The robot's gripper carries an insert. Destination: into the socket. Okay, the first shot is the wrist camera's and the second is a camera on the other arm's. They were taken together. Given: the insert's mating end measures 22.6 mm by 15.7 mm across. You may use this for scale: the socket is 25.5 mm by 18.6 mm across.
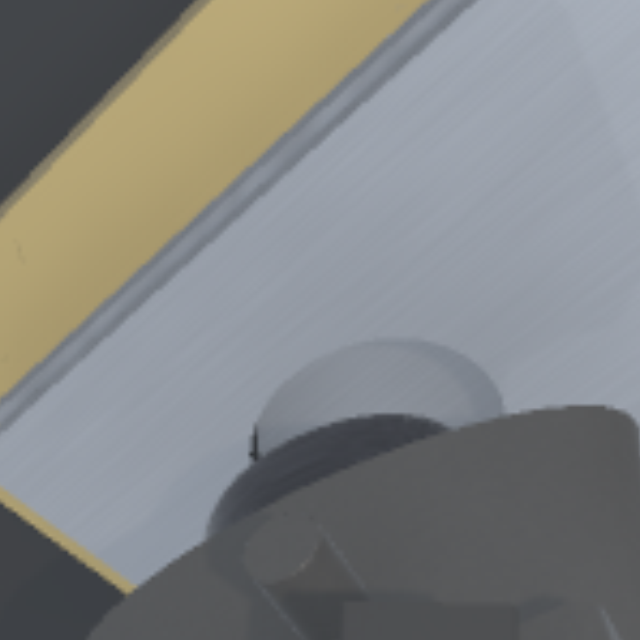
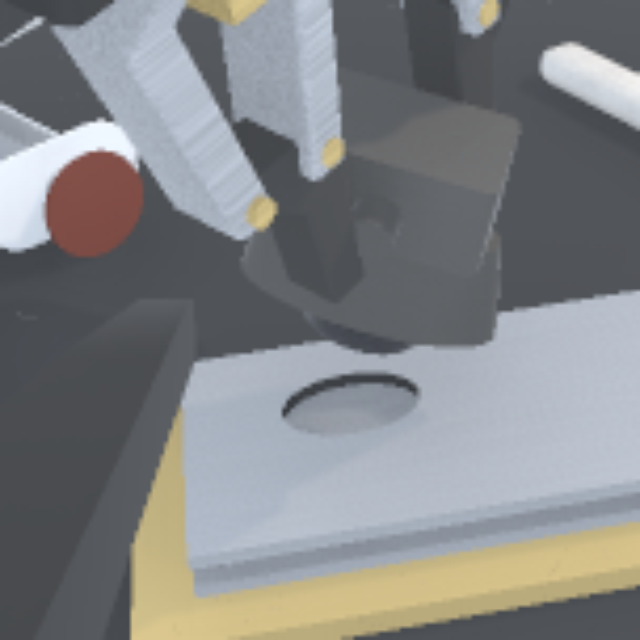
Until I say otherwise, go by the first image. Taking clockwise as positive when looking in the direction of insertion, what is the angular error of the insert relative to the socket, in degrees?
22.0°
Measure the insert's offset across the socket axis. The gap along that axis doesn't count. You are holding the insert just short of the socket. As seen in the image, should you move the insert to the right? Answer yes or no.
Yes
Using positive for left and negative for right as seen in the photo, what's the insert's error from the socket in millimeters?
+1.7 mm
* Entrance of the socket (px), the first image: (375, 444)
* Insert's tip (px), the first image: (337, 499)
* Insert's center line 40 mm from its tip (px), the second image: (396, 158)
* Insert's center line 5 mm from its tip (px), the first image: (348, 544)
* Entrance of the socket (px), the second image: (351, 402)
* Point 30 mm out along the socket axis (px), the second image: (331, 264)
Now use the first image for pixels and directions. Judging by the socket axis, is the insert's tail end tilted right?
Yes
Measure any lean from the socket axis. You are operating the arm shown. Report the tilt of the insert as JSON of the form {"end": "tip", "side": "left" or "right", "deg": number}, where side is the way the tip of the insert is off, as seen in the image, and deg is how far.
{"end": "tip", "side": "left", "deg": 20.0}
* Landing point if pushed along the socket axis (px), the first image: (370, 384)
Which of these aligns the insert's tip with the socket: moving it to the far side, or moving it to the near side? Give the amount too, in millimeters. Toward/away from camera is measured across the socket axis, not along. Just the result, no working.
Far side, 6.1 mm
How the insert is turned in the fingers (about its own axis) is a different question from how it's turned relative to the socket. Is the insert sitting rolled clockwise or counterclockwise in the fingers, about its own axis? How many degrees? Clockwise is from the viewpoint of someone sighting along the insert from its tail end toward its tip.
Counterclockwise, 23.1°
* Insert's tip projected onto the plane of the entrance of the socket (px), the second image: (371, 385)
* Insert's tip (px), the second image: (363, 321)
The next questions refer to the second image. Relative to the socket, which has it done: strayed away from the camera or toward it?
away
